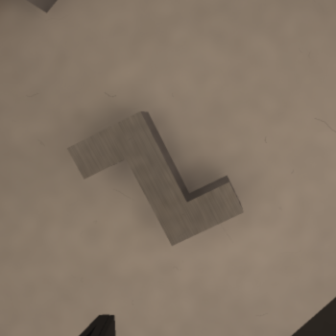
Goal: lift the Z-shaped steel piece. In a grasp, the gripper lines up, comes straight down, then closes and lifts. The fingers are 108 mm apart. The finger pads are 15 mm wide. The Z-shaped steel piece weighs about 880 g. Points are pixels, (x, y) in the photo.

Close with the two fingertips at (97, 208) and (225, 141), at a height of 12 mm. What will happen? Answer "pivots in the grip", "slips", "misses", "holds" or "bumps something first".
holds
